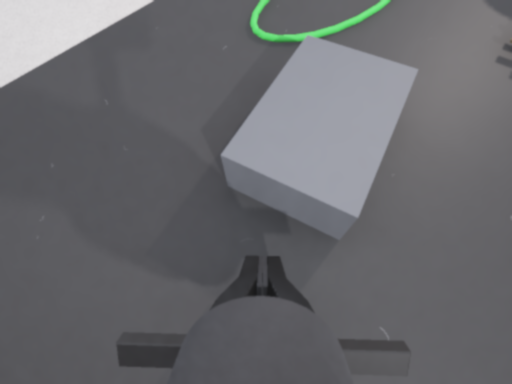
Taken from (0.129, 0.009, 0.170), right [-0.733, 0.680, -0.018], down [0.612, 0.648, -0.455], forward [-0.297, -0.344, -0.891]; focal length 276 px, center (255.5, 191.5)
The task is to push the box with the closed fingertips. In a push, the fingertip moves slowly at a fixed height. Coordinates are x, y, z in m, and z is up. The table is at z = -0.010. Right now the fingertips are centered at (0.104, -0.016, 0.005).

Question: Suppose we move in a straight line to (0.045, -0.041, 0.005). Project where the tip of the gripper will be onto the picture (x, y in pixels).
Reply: (300, 178)

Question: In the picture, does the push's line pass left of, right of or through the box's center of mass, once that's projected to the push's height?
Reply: Through it

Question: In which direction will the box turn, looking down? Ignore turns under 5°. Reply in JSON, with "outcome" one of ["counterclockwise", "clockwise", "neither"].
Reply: {"outcome": "neither"}
